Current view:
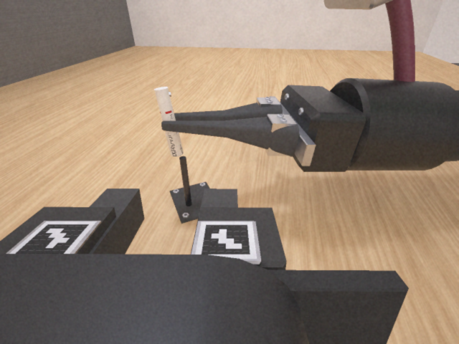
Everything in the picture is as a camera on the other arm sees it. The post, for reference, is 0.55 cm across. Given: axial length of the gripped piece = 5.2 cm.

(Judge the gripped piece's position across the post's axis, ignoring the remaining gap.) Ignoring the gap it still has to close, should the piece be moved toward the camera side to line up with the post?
Yes

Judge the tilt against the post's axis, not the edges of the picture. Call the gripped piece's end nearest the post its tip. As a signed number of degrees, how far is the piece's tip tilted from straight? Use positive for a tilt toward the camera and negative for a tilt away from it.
+6°

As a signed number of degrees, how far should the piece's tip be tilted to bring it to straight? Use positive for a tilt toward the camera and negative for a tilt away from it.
-6°

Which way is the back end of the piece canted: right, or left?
It's canted left.

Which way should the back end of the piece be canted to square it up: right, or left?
It should be canted right.

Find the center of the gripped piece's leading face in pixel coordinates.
[177, 154]

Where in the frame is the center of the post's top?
[182, 157]

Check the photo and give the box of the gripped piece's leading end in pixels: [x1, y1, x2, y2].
[170, 151, 183, 157]

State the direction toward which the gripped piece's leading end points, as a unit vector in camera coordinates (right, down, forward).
[0.12, 0.86, 0.50]

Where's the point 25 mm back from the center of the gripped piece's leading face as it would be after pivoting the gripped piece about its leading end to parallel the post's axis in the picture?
[173, 125]

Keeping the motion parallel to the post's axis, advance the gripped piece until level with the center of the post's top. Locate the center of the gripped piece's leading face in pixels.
[177, 155]
